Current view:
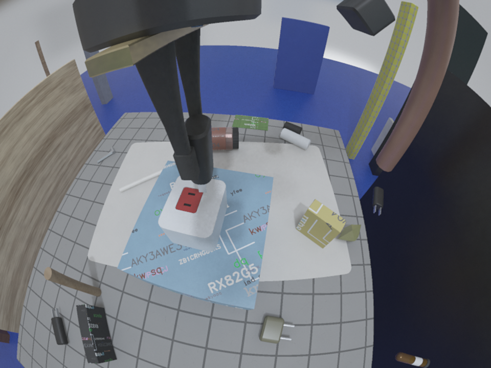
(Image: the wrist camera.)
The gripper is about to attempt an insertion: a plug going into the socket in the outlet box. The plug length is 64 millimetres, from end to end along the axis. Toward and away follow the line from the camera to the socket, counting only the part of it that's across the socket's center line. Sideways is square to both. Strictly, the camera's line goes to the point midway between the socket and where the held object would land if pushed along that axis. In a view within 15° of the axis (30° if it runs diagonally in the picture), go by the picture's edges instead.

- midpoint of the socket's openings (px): x=189, y=199
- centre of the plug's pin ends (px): x=204, y=185
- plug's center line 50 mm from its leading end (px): x=198, y=141
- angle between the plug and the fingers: 6°
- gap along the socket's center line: 26.6 mm
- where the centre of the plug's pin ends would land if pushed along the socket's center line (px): x=207, y=202
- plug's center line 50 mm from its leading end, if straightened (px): x=195, y=139
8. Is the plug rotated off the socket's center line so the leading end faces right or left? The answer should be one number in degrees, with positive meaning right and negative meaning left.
-1
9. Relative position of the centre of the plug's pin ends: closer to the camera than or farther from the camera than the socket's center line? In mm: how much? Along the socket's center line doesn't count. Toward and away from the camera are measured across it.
closer, 8.9 mm
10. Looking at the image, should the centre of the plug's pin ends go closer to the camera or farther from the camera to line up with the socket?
farther
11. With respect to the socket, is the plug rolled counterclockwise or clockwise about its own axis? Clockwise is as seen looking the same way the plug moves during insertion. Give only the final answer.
counterclockwise
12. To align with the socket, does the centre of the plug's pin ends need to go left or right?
left
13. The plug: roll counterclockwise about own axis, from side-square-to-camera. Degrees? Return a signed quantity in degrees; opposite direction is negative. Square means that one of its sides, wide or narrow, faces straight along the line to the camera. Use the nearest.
-16
